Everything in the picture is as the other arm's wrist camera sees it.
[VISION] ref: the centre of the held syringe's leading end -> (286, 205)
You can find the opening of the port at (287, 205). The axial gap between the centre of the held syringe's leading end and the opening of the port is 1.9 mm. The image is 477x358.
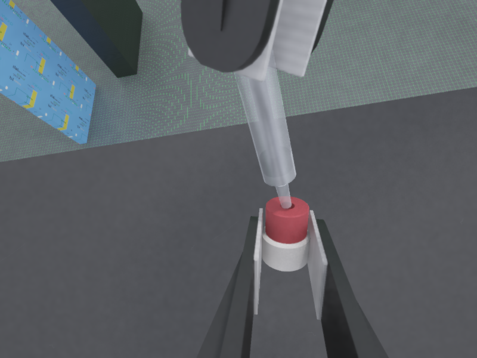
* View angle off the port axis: 61°

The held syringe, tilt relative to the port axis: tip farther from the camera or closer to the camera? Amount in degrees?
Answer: Farther, 14°

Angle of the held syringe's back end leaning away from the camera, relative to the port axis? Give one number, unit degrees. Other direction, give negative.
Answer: -14

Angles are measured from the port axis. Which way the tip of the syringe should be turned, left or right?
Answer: It should be turned to the left.

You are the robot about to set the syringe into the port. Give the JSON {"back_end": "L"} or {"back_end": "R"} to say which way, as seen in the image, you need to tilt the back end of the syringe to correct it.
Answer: {"back_end": "R"}
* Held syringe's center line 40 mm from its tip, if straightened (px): (291, 101)
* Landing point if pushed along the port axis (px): (286, 209)

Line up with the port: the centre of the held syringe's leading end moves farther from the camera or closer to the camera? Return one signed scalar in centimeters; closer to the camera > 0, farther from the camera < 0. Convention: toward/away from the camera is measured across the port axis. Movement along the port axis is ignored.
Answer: -0.3
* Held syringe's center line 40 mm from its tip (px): (264, 111)

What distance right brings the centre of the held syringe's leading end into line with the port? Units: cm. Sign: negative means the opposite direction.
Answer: 0.0
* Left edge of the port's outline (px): (279, 205)
